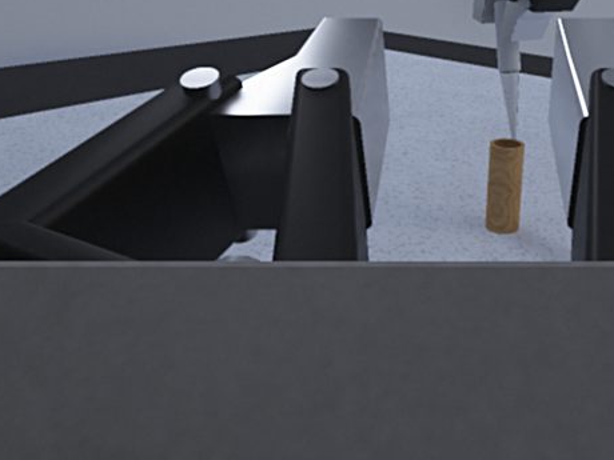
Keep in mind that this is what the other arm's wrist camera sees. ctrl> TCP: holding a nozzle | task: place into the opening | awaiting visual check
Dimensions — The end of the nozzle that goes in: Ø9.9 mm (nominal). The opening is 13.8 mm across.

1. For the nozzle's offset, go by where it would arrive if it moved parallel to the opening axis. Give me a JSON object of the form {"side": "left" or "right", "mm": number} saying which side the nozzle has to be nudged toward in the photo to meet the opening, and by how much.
{"side": "left", "mm": 3.4}

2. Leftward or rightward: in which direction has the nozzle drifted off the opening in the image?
Rightward

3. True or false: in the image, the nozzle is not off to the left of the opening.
True

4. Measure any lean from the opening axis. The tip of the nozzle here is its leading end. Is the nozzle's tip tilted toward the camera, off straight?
Yes.

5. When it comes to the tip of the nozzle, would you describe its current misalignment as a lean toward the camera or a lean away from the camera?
Toward

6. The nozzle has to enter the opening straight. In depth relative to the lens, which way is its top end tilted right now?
Away from the lens

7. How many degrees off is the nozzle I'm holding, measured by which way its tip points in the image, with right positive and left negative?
7°

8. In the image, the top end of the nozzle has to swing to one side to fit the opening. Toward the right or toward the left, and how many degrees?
Toward the right, 7°

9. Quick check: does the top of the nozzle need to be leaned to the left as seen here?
No.
